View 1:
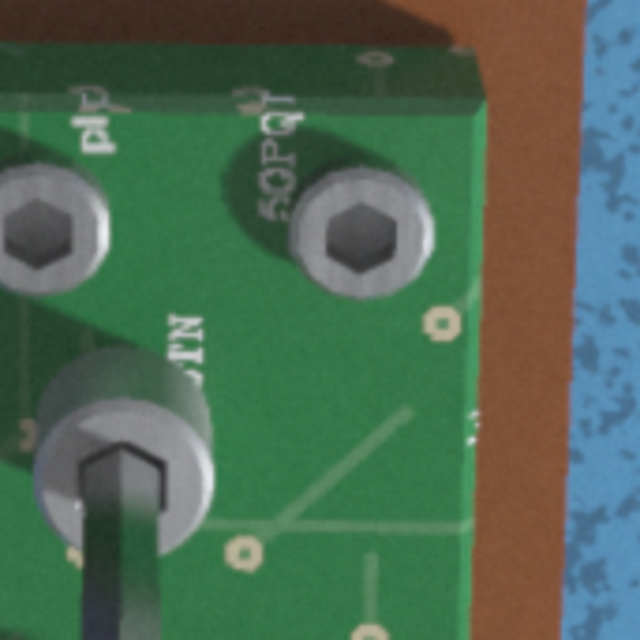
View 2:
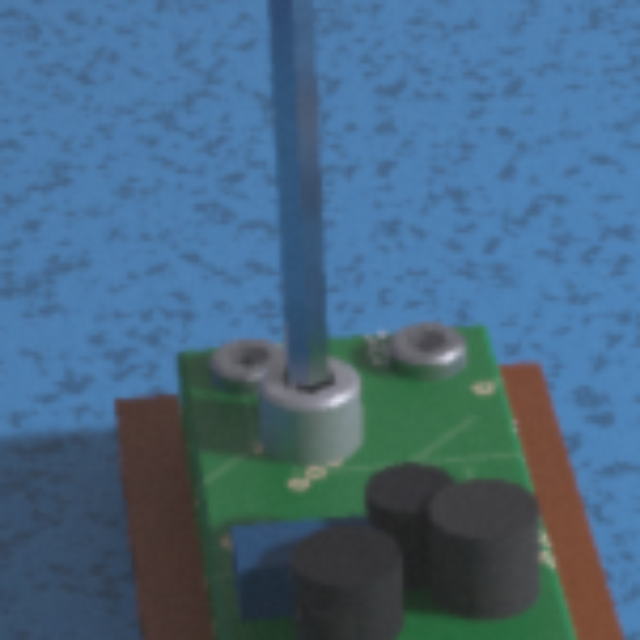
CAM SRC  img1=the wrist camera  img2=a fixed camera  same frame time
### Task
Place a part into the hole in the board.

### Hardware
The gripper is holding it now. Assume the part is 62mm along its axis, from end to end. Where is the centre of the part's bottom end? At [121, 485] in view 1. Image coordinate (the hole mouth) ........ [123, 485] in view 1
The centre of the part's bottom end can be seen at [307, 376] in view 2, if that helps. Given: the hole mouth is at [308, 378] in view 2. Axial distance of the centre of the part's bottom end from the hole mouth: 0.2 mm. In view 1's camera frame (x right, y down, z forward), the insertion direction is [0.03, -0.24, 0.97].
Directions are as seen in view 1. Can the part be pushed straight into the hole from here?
Yes. It's lined up and straight, so guide it straight in.
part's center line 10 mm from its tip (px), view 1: [120, 606]
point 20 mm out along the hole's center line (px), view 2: [298, 141]
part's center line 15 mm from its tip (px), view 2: [299, 200]
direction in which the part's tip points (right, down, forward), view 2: [0.04, 0.81, 0.58]
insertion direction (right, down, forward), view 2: [0.04, 0.81, 0.58]
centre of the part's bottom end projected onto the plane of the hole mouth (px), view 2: [307, 378]
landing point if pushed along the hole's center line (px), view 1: [121, 483]
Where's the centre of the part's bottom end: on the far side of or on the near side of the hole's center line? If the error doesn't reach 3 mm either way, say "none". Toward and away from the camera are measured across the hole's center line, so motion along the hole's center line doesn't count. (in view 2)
none
